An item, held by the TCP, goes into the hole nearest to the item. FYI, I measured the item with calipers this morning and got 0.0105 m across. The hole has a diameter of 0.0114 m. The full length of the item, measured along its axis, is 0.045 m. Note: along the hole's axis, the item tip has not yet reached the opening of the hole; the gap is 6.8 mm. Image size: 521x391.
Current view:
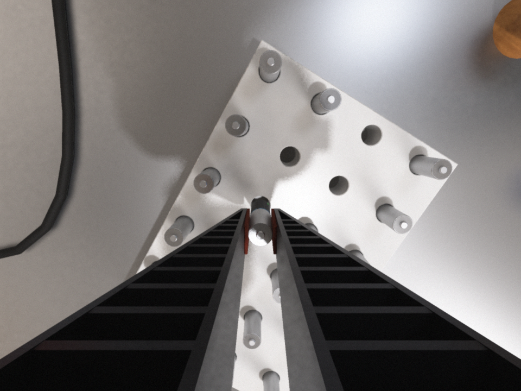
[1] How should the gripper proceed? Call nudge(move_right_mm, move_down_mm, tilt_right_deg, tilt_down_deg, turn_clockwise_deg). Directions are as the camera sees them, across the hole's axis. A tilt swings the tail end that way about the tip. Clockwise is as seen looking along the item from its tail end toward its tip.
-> nudge(0.0, 0.1, 0, 0, 0)
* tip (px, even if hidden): [260, 208]
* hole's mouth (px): [260, 205]
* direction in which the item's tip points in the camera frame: [0.00, -0.21, 0.98]
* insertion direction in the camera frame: [0.00, -0.21, 0.98]
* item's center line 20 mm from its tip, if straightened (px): [260, 218]
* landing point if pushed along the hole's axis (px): [260, 205]
